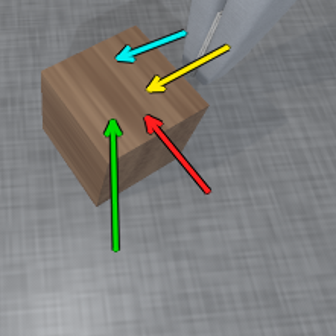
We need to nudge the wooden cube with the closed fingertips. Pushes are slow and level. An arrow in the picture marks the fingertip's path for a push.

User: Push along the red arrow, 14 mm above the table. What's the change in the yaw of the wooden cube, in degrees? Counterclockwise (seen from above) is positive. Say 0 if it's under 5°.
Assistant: 34
